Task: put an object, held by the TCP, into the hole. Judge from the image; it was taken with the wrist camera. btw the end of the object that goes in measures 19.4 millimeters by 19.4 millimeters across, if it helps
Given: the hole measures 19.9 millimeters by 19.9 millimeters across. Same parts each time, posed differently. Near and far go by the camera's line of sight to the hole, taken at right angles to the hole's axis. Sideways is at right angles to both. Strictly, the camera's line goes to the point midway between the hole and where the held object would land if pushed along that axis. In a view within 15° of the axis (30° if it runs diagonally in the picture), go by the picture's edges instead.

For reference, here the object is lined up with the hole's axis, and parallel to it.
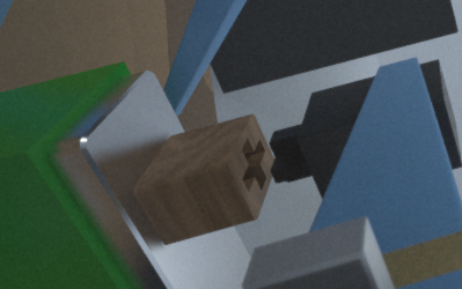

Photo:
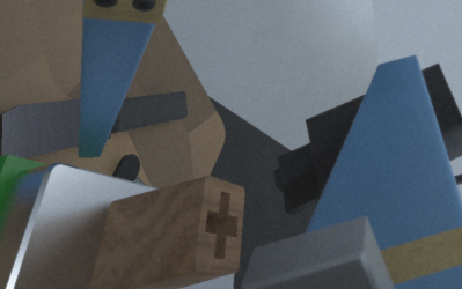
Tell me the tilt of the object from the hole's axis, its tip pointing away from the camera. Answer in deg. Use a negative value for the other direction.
-7.3
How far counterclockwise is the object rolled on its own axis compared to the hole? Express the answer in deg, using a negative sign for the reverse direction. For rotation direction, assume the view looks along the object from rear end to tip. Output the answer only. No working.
-2.1
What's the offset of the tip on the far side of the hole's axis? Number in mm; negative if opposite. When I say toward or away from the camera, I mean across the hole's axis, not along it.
2.1
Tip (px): (284, 186)

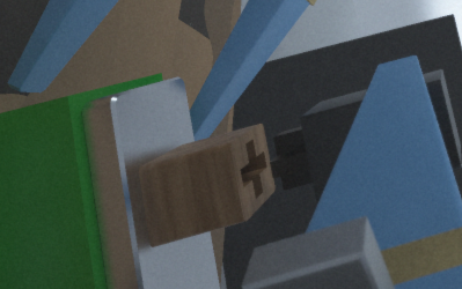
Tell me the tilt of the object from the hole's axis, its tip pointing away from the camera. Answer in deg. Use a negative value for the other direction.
0.0
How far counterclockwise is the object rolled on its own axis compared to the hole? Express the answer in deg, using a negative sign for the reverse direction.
0.0
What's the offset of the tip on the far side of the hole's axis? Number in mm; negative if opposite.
-0.1
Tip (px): (281, 160)

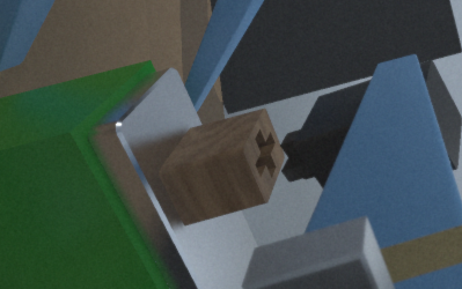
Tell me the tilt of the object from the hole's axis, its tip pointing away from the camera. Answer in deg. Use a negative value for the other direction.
15.3
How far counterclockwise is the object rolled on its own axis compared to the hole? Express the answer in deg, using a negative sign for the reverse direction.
2.8
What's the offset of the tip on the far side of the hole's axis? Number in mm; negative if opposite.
-3.7
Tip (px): (294, 157)

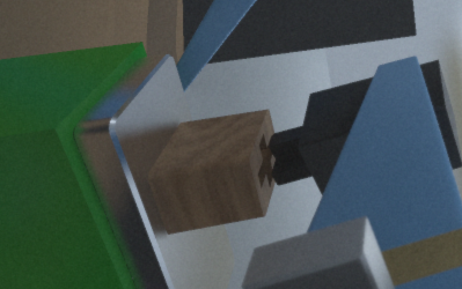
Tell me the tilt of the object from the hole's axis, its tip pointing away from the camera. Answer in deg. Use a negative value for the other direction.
7.3
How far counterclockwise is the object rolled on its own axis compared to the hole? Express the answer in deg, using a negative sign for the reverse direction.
5.4
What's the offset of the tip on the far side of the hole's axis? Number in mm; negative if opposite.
0.0
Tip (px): (279, 158)
